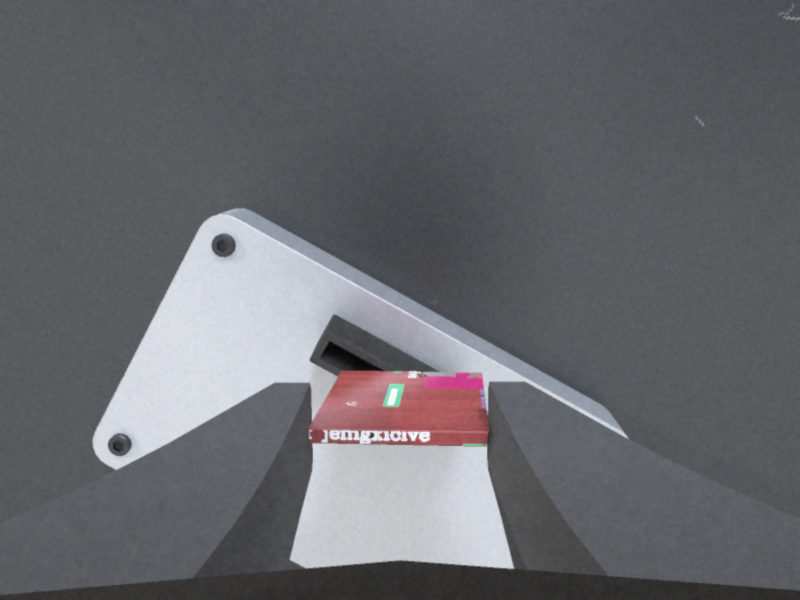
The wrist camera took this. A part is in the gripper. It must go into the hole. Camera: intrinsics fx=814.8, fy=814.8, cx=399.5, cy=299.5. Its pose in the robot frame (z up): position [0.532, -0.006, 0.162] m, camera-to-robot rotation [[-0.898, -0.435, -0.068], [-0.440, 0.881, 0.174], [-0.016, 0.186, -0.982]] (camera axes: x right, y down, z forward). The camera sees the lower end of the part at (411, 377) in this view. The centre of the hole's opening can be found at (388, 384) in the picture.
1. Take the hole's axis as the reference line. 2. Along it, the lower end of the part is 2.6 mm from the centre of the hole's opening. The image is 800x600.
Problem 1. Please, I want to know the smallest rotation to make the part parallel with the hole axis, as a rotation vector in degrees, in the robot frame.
[0, -4, 0]
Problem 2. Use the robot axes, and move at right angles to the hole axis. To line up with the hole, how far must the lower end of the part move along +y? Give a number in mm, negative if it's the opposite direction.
3.6
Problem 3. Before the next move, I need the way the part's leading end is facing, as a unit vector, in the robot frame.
[-0.06, 0.00, -1.00]
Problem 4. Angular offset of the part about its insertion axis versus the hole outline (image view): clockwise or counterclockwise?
counterclockwise
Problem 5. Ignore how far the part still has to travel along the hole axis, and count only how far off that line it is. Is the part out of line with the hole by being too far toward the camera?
Yes
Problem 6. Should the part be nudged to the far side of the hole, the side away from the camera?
Yes
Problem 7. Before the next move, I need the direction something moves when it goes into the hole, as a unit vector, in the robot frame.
[0.00, 0.00, -1.00]
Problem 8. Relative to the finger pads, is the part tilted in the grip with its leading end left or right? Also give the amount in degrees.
4.1 degrees right
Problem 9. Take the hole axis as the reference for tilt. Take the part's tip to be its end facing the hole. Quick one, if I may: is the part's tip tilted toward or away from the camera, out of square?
Away
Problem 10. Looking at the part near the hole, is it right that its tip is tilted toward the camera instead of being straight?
No
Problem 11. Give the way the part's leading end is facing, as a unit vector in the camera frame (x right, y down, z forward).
[0.07, -0.16, 0.99]
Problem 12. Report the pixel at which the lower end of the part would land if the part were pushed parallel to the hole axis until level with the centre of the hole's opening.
(411, 373)
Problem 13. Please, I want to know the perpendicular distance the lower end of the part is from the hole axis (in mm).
4.5
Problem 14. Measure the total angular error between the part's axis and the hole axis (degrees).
3.6
